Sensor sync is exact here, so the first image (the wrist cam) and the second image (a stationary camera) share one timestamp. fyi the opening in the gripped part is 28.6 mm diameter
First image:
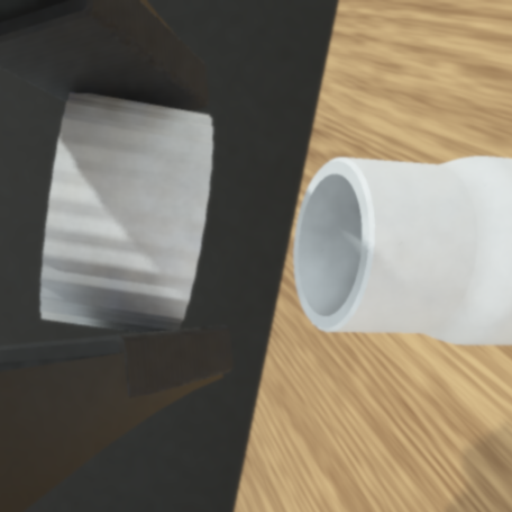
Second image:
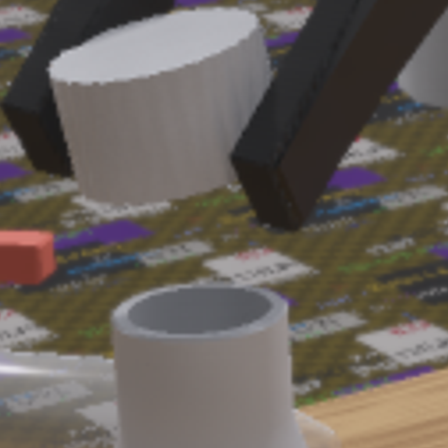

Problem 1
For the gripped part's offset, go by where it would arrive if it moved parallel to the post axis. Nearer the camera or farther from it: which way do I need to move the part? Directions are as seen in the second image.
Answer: Nearer the camera.

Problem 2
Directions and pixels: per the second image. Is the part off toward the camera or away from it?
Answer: away

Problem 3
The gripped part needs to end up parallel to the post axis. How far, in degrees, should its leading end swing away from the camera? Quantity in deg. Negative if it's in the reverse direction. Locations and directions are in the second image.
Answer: -1

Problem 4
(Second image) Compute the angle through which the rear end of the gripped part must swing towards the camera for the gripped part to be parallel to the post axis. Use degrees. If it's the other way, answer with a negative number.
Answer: -1

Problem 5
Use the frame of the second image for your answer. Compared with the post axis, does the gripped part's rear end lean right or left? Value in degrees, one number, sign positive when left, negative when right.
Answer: 10

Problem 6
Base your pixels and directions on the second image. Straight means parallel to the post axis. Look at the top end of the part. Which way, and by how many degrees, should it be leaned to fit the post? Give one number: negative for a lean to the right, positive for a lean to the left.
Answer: -10°
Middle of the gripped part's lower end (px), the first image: (188, 228)
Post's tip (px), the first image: (327, 245)
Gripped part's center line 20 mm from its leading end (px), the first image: (58, 207)
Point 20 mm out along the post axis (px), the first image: (208, 240)
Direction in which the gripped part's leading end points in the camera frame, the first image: [0.98, 0.14, 0.11]
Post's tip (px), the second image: (199, 309)
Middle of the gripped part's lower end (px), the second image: (183, 164)
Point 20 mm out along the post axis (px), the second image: (191, 187)
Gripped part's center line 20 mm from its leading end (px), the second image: (153, 44)
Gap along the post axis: 23 mm
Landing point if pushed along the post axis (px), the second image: (192, 307)
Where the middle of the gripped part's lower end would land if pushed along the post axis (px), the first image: (328, 235)
